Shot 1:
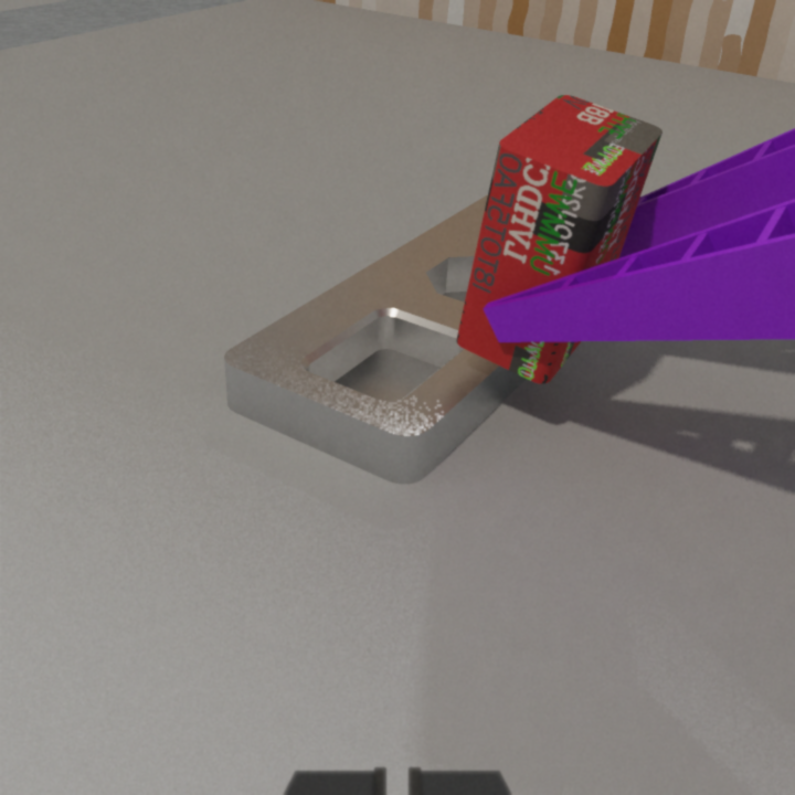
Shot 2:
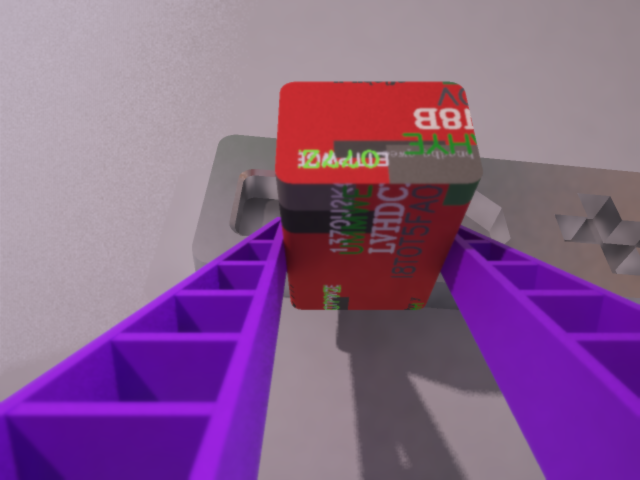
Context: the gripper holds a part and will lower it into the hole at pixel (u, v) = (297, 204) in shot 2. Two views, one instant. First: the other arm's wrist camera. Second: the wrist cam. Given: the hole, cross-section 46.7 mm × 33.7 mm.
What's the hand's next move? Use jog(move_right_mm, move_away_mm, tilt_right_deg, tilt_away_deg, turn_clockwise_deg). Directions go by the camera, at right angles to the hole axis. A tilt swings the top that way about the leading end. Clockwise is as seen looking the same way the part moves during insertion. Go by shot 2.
jog(-24.9, 35.5, 4, 9, 2)
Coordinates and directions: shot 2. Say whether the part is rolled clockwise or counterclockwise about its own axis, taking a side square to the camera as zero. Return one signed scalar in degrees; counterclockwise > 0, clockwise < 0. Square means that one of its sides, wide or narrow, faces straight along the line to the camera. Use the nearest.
+9
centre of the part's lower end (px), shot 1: [529, 329]
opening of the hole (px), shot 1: [388, 350]
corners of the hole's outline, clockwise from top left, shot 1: [301, 364], [384, 308], [470, 337], [392, 401]
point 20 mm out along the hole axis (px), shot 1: [391, 294]
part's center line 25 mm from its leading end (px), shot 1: [548, 262]
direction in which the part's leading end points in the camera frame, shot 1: [-0.12, 0.73, 0.67]
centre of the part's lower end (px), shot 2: [357, 266]
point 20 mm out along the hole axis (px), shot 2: [300, 166]
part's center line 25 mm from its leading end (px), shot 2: [362, 225]
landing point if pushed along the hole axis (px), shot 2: [352, 285]
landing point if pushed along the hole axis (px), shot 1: [524, 359]
